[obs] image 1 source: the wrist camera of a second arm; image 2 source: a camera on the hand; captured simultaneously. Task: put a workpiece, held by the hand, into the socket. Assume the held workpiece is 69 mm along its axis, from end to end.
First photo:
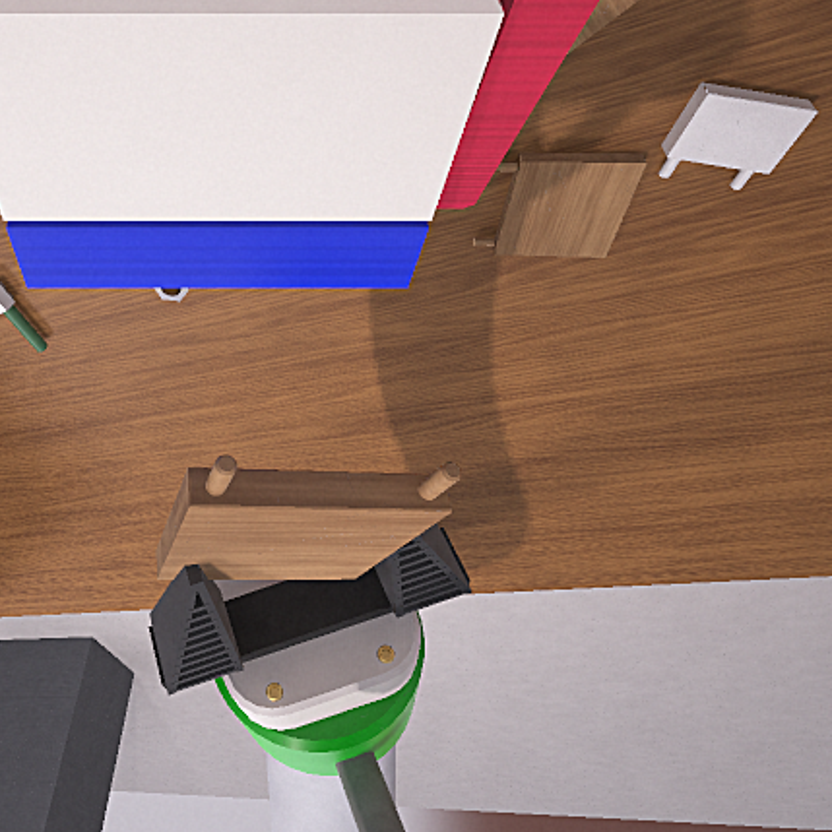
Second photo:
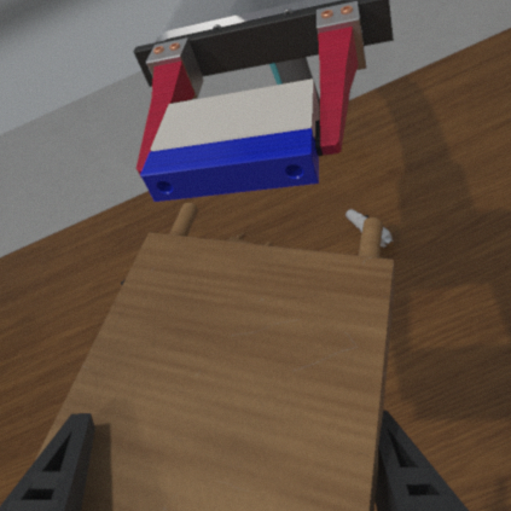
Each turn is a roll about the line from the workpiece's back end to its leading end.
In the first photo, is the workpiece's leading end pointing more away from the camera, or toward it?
toward

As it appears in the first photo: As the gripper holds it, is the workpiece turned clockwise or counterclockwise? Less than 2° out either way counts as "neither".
clockwise

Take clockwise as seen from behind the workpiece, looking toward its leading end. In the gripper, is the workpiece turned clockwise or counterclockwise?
counterclockwise

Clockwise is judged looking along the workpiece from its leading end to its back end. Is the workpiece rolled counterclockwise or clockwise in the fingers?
clockwise

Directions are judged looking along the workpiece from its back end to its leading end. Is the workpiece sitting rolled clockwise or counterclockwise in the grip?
counterclockwise

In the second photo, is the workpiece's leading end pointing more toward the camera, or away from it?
away
